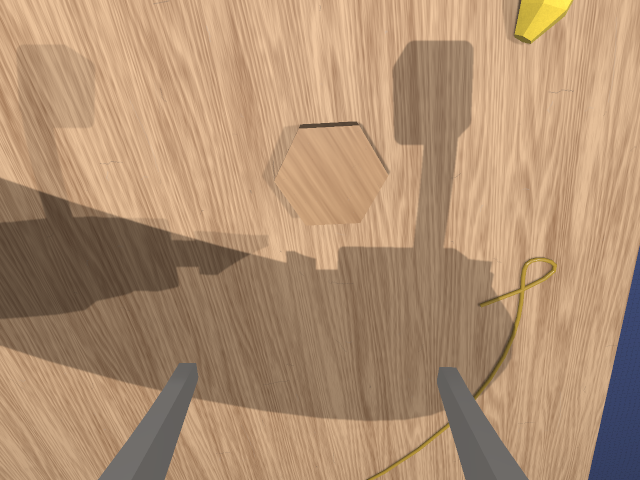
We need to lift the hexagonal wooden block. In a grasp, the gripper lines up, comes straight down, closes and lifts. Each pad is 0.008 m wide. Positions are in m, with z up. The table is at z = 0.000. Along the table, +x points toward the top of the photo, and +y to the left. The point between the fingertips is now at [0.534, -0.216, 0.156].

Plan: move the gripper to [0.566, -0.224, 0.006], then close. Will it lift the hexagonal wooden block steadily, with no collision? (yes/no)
yes

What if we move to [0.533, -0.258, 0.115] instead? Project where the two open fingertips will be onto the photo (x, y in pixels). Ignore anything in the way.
[318, 306] and [505, 310]

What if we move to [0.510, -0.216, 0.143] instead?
[215, 392] and [421, 396]

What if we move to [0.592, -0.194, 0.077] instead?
[184, 157] and [361, 160]

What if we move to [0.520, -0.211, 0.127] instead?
[210, 347] and [403, 350]
